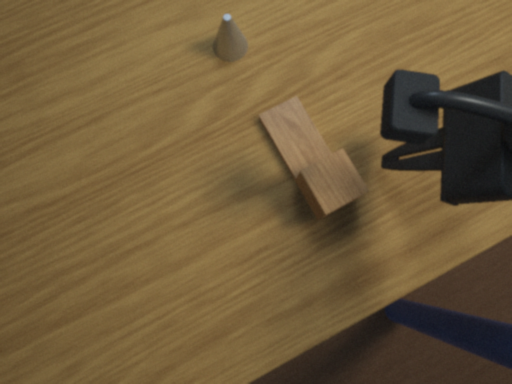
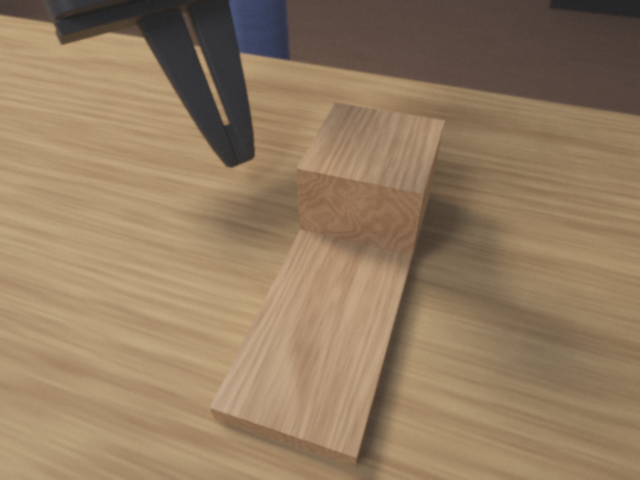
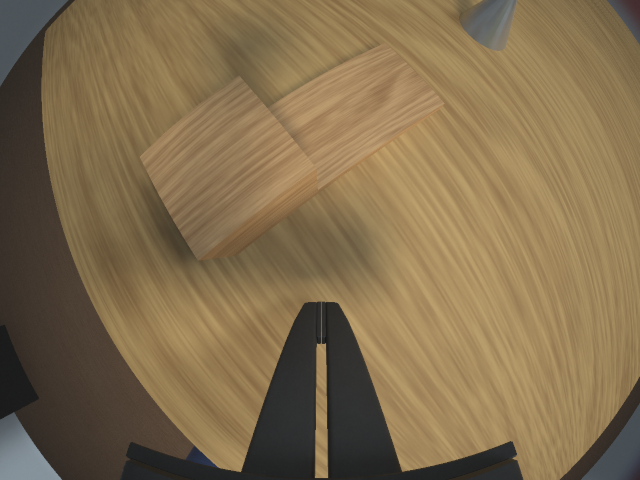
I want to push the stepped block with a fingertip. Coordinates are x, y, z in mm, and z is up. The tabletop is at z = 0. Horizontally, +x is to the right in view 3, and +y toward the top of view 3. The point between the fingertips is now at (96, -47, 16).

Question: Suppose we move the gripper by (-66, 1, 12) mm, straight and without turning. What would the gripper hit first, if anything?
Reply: Nothing

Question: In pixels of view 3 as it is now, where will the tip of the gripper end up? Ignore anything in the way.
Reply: (185, 303)

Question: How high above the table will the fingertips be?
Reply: 28 mm
